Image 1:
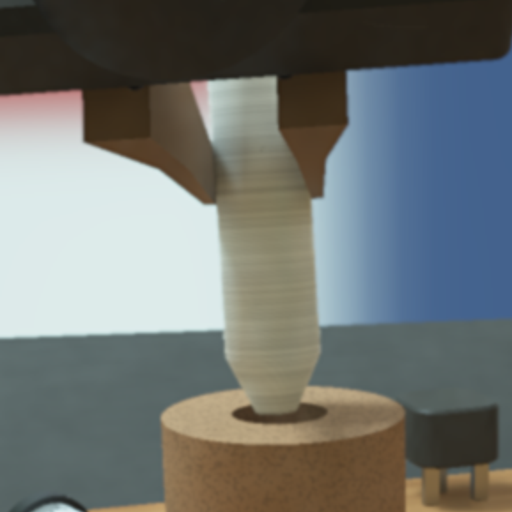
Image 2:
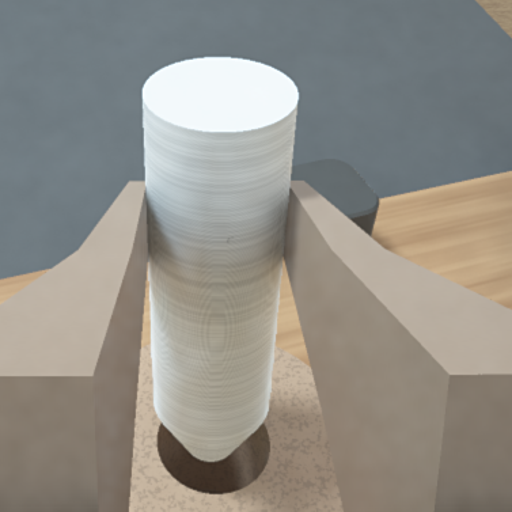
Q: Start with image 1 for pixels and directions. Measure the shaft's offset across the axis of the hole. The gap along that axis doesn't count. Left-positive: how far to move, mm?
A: -1.0 mm
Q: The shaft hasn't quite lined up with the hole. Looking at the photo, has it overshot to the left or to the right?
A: It has overshot to the left.
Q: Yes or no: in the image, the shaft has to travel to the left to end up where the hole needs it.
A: No
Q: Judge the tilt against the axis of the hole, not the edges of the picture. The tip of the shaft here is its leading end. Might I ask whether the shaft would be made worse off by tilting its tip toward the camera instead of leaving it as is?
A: Yes
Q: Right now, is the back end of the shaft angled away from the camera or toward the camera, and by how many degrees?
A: Away from the camera, 4 degrees
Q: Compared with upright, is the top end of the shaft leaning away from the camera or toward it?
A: away
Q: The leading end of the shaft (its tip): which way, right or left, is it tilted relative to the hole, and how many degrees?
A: Right, 2°
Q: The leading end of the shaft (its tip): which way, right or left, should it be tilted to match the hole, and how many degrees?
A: Left, 2°
